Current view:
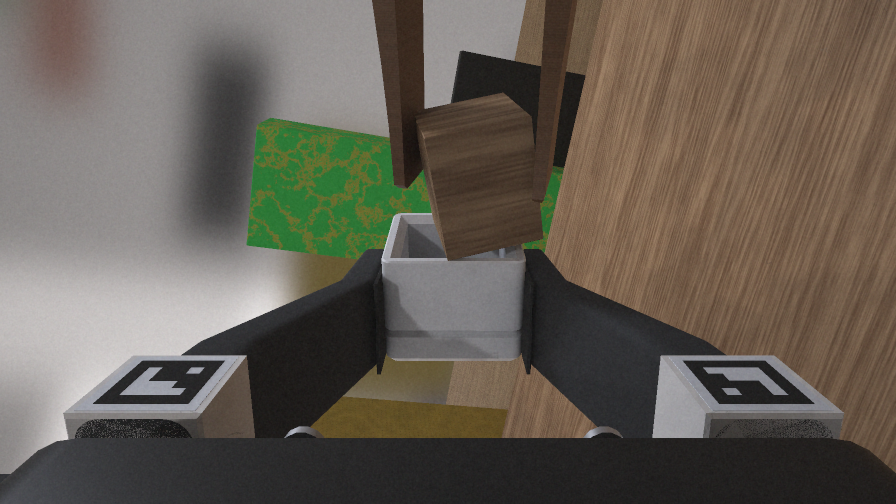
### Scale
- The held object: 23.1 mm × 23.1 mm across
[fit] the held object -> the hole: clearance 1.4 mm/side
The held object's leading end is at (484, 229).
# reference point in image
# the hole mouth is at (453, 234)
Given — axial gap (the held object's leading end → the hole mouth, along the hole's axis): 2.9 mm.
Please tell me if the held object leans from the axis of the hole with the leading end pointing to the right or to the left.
Right
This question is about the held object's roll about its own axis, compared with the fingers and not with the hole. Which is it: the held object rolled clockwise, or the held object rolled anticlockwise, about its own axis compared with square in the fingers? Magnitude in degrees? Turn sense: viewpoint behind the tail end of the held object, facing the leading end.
25 degrees anticlockwise
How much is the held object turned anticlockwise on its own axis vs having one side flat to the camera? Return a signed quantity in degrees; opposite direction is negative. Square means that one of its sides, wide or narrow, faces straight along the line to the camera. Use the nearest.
9
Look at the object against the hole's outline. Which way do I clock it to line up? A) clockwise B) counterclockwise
A
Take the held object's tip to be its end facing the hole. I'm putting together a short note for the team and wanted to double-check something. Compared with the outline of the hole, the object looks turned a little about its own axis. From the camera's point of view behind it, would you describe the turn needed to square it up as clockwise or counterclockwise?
Clockwise
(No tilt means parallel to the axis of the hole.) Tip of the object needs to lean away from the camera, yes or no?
No
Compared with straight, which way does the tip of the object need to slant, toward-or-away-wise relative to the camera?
Toward the camera
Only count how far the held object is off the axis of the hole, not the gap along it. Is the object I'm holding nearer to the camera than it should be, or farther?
It's nearer than it should be.
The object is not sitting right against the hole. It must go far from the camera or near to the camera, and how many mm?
Far from the camera, by 3.5 mm.
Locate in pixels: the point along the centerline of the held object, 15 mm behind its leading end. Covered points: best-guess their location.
(476, 174)
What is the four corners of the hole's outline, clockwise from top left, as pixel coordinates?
(407, 217), (500, 217), (508, 254), (399, 254)
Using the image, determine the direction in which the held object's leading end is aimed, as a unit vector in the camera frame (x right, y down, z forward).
[0.16, 0.86, 0.48]
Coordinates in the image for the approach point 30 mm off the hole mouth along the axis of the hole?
(453, 117)
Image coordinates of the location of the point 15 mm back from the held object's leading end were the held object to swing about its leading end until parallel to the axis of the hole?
(486, 171)
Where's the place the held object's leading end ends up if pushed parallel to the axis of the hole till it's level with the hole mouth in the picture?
(484, 240)
